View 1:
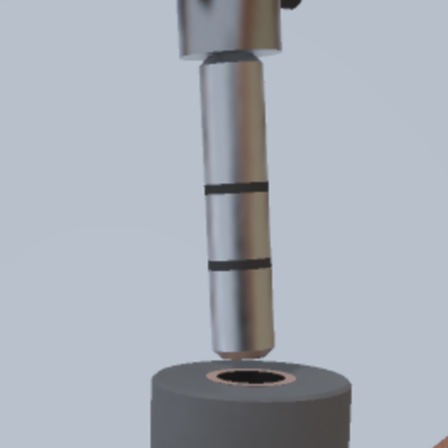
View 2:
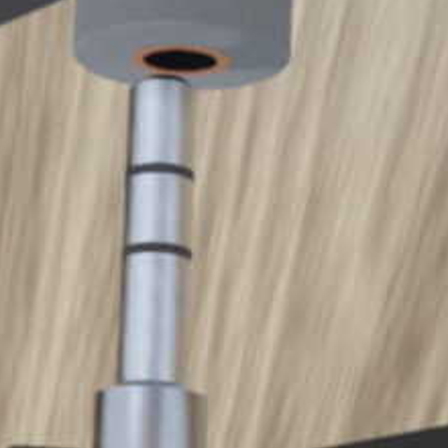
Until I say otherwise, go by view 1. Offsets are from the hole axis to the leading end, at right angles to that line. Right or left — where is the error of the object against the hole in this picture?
Left
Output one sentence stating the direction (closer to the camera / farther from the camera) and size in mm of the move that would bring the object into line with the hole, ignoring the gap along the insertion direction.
Move it 1.2 mm farther from the camera.
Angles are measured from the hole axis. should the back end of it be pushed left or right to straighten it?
right
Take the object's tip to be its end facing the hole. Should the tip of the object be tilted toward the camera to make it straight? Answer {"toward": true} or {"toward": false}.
{"toward": false}
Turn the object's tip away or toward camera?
away
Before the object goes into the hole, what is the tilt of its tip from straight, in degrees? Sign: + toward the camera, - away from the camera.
+3°
